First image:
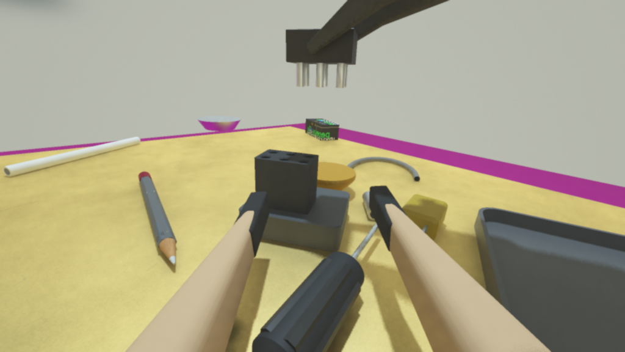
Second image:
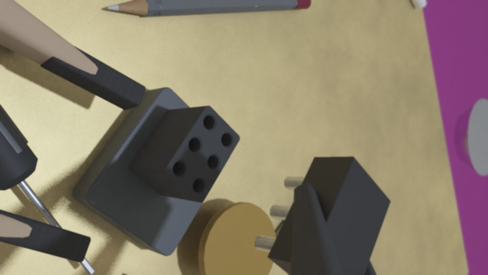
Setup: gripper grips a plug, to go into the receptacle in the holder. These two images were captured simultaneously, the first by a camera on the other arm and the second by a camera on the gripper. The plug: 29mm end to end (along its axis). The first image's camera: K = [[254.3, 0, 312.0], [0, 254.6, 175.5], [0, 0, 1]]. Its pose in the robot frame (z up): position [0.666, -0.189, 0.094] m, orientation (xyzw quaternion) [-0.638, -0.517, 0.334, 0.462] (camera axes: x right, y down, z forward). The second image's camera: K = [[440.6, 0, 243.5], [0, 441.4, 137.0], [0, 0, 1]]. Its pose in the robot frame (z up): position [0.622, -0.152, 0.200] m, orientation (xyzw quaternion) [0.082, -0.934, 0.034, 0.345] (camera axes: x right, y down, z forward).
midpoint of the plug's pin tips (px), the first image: (321, 86)
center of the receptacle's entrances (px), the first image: (287, 156)
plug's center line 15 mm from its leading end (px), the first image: (322, 59)
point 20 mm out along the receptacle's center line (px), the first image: (288, 123)
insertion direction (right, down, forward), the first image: [-0.05, 0.94, 0.35]
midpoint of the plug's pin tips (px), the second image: (284, 220)
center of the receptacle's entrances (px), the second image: (204, 153)
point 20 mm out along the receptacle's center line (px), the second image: (235, 154)
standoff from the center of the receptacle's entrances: 41 mm
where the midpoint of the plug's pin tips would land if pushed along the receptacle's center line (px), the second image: (214, 207)
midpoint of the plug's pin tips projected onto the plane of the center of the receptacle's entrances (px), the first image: (317, 152)

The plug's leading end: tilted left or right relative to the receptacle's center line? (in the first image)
right

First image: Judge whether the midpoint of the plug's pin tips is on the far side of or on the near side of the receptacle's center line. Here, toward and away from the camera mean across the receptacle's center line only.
far side

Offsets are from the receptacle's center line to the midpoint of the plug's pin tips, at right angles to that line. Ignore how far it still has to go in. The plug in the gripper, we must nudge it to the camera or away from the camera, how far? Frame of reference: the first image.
To the camera, 13 mm.

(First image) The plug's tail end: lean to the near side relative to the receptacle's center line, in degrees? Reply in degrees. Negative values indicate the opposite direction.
1.1

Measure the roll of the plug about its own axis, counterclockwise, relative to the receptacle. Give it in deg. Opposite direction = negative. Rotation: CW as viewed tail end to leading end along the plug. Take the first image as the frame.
0.0
